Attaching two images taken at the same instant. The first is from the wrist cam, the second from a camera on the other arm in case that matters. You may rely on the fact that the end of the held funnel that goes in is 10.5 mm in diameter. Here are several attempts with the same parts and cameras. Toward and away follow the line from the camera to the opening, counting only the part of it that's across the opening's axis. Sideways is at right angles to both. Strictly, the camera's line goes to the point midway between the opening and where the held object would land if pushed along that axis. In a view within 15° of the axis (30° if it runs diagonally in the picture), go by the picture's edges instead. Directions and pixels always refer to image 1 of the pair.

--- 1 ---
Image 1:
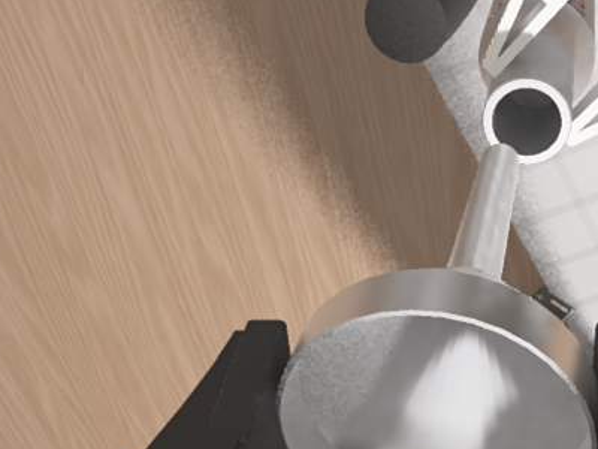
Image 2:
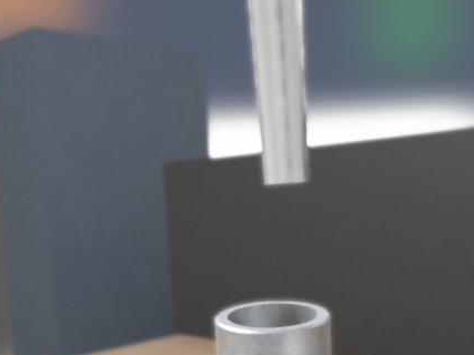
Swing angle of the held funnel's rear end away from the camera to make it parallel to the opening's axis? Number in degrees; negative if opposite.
-6

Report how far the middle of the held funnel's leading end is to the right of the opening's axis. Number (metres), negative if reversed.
-0.0044
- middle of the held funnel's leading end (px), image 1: [500, 160]

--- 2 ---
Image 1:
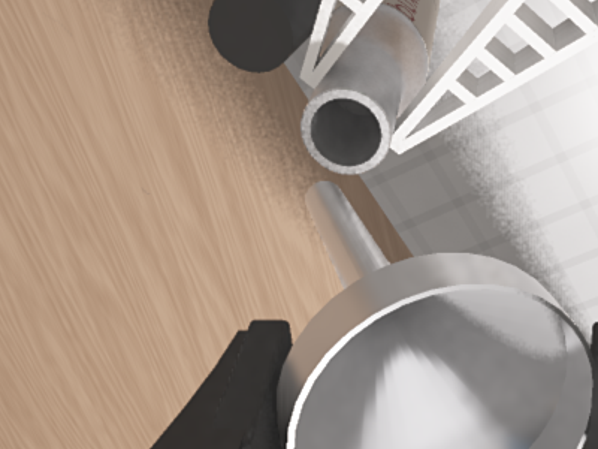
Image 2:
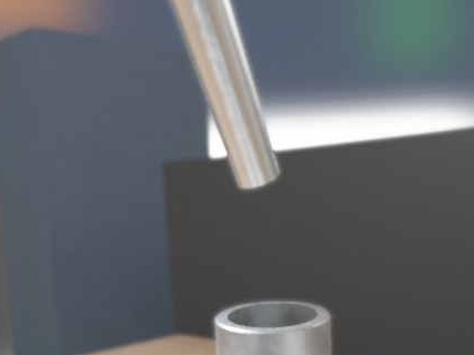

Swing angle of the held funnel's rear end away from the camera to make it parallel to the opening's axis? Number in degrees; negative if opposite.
9

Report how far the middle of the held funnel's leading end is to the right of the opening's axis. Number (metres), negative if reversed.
0.0000
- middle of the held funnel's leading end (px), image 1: [323, 198]

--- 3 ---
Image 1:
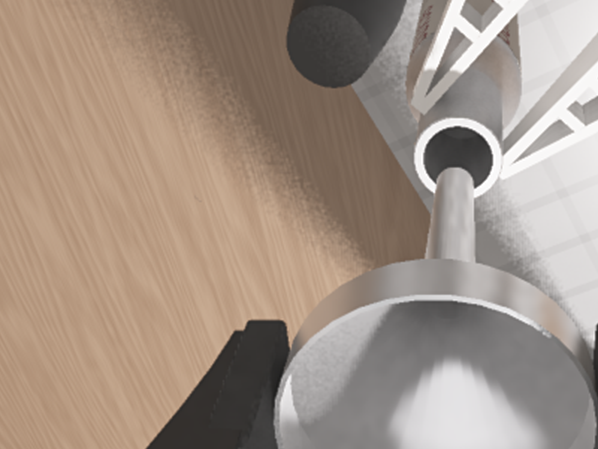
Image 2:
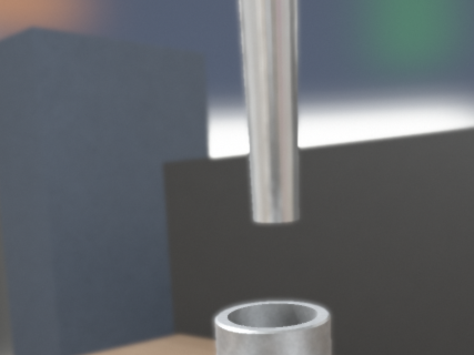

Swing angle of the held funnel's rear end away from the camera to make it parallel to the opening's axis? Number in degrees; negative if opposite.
0

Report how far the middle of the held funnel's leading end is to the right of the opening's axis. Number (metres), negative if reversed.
-0.0003
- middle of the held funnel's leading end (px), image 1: [454, 184]

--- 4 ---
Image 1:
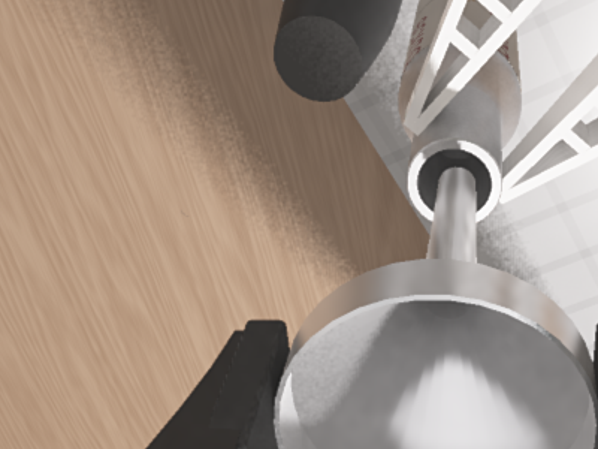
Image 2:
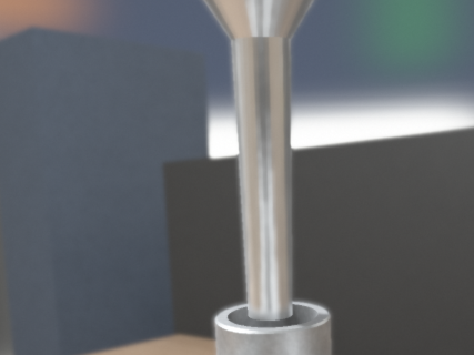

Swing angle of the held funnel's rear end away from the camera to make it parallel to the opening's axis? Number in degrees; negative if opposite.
0

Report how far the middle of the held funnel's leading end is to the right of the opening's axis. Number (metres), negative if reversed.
0.0006
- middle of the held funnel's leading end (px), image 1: [457, 184]

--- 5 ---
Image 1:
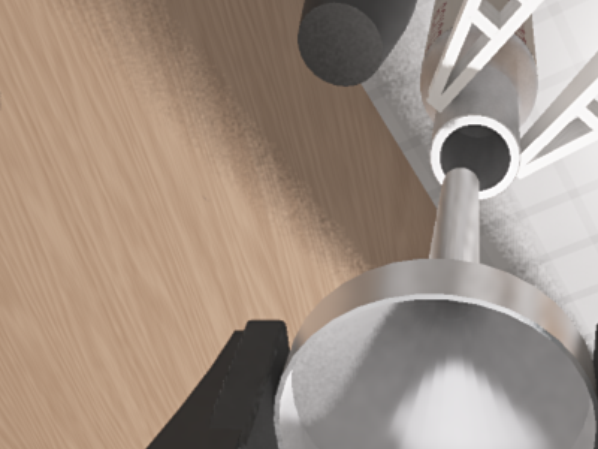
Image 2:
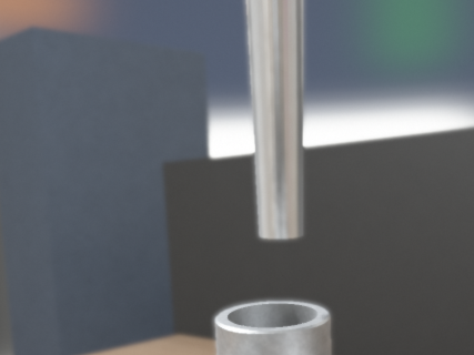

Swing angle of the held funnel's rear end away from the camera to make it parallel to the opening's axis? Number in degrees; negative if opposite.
0

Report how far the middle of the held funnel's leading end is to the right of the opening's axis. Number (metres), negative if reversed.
-0.0029
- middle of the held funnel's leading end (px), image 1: [460, 185]

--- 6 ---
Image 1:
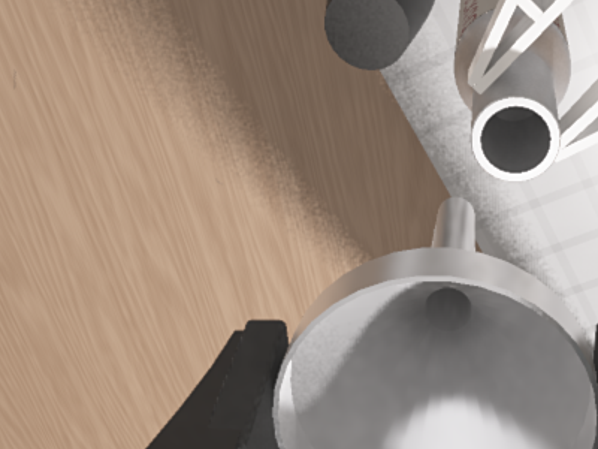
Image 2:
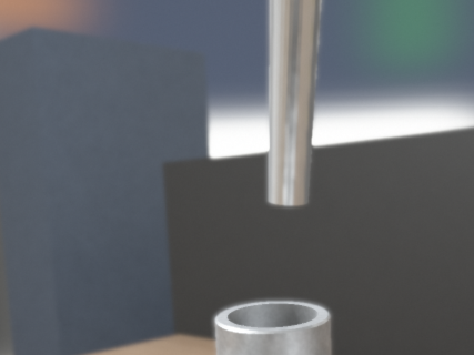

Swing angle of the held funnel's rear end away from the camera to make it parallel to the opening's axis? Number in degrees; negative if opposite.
6

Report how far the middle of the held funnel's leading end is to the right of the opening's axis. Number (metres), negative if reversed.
-0.0137
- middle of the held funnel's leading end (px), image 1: [456, 214]
